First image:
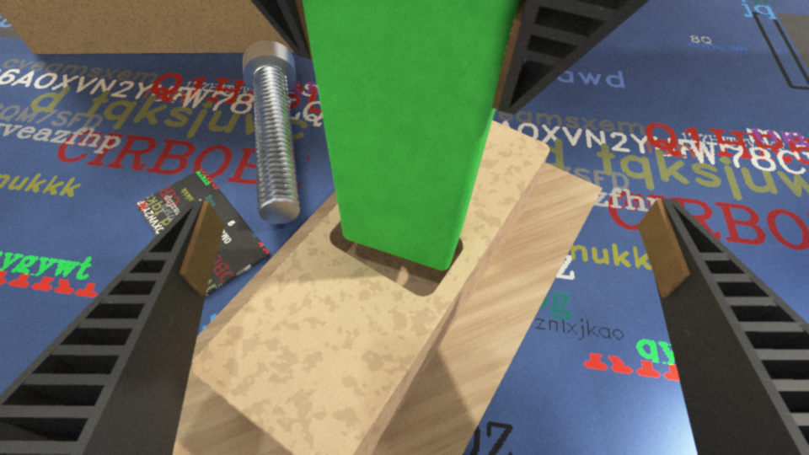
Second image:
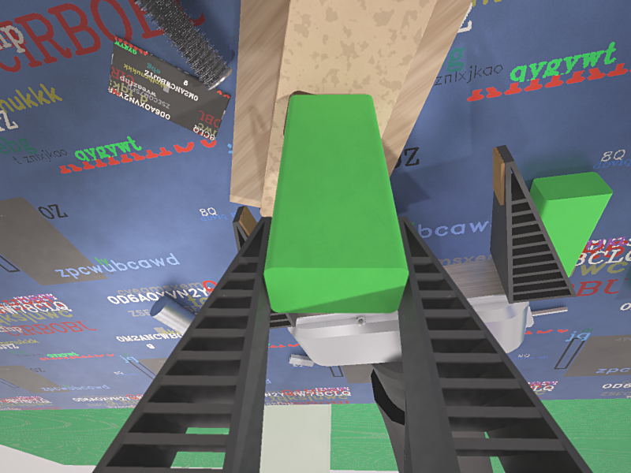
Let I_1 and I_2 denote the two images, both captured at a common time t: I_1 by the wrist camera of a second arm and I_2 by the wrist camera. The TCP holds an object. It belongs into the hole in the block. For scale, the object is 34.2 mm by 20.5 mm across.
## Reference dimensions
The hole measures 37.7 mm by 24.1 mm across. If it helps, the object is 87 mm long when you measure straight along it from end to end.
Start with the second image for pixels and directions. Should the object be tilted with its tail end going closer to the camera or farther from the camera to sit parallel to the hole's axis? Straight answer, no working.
closer
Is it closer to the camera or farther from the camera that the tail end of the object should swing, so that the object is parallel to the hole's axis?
closer
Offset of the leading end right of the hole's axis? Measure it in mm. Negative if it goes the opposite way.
0.9
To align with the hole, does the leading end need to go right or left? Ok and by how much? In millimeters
0.9 mm left
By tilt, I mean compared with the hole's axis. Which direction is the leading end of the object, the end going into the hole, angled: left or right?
left
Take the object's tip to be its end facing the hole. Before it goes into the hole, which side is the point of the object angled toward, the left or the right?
It's angled toward the left.
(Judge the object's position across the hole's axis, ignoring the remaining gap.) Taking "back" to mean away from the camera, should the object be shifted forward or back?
back
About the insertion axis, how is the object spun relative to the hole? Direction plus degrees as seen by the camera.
CCW 14°
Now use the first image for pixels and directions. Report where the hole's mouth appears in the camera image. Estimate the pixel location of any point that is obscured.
[396, 240]
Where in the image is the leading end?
[404, 227]
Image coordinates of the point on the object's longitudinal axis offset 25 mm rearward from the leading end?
[407, 177]
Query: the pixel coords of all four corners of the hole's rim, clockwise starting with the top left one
[369, 188], [468, 241], [427, 302], [323, 239]
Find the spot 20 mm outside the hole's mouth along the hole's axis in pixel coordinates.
[395, 201]
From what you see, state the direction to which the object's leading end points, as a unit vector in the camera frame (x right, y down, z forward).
[-0.03, 0.52, 0.85]
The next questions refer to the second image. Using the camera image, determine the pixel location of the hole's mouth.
[328, 125]
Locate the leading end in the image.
[330, 118]
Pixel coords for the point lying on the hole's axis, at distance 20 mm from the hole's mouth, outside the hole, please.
[326, 150]
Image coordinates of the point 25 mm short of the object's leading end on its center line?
[331, 151]
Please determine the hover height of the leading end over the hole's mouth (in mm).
2.0
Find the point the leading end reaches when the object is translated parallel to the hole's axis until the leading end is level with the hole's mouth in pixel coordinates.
[330, 116]
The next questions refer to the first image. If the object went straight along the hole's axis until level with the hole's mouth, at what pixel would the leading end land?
[404, 230]
